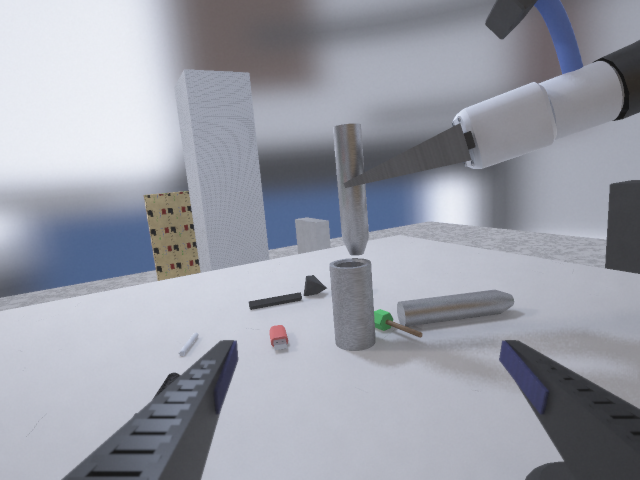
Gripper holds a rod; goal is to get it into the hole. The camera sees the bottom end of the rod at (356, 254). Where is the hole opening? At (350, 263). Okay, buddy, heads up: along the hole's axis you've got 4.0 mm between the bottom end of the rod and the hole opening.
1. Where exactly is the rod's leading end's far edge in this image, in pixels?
(356, 252)
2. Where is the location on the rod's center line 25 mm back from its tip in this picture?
(354, 228)
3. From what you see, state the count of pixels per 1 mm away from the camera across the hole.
0.3
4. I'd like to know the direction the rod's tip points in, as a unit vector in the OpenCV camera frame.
[0.09, 0.98, 0.15]
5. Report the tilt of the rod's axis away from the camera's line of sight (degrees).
79 deg
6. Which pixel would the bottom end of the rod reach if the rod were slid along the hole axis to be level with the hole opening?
(357, 258)
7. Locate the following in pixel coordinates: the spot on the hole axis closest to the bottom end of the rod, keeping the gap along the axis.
(349, 258)
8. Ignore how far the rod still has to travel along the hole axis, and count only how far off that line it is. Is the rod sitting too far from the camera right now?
Yes
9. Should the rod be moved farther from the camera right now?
No
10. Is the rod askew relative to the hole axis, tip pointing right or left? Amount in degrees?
right, 1 deg
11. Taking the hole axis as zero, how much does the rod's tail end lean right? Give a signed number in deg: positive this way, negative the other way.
-1
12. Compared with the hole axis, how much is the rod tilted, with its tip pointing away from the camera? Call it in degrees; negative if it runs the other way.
-1
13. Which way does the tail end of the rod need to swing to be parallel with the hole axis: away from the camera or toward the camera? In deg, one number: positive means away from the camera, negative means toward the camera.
-1
